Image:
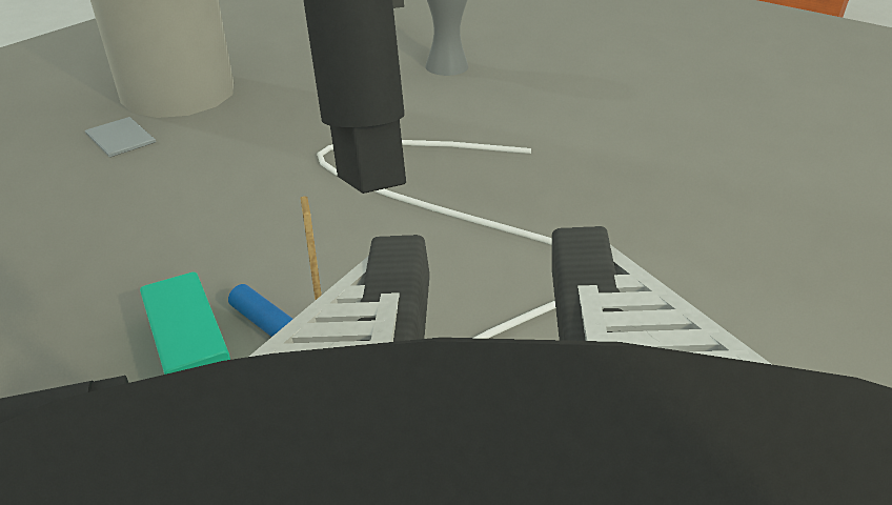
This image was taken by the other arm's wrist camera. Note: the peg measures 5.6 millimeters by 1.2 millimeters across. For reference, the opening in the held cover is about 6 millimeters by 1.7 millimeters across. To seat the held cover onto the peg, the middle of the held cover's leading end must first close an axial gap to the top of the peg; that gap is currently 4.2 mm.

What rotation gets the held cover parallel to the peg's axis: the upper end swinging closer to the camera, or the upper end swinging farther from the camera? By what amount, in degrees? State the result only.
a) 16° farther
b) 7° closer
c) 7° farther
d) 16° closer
d
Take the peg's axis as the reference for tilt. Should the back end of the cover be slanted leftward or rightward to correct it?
It should be slanted rightward.
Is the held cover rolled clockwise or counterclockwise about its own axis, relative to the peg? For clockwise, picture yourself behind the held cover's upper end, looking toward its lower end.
counterclockwise
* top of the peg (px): (305, 204)
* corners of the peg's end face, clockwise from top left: (300, 195), (307, 194), (310, 212), (303, 213)
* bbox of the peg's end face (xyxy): [300, 194, 310, 213]
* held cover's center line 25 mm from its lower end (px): (351, 25)
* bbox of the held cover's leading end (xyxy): [336, 168, 407, 194]
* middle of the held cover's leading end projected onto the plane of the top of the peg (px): (372, 201)
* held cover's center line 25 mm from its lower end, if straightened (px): (360, 35)
